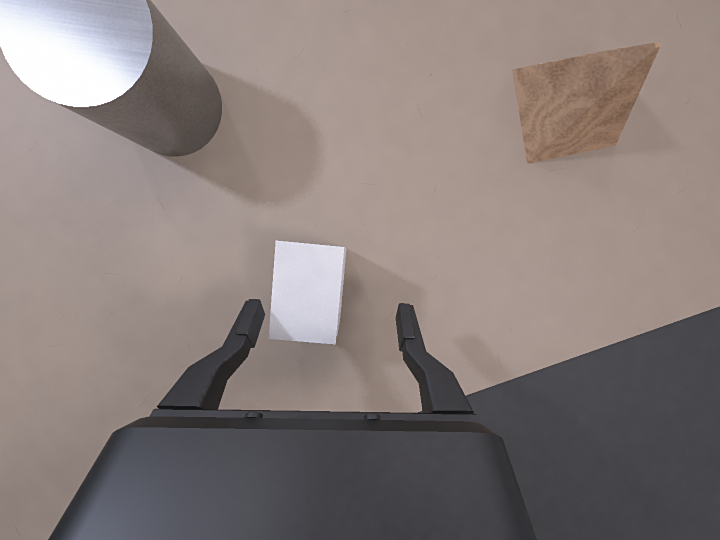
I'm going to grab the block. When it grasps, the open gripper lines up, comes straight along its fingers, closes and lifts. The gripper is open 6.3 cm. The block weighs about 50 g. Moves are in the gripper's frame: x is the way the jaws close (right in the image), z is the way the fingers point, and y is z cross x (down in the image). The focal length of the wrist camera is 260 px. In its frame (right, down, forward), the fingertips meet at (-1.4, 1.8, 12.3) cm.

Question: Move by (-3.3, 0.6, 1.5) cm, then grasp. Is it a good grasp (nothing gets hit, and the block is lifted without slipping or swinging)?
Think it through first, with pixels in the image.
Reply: Open fingertips: (209, 288) and (329, 291)
Their height above the table: 2.2 cm
Way in: a finger hits the block at (335, 343).
Answer: No
